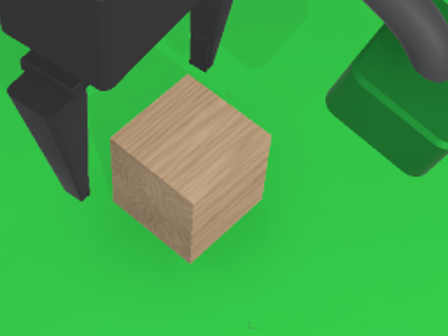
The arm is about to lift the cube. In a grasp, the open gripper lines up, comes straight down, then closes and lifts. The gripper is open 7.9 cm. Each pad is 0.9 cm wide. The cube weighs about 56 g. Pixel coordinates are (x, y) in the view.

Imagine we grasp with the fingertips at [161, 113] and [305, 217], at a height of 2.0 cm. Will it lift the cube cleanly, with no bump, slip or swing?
Yes
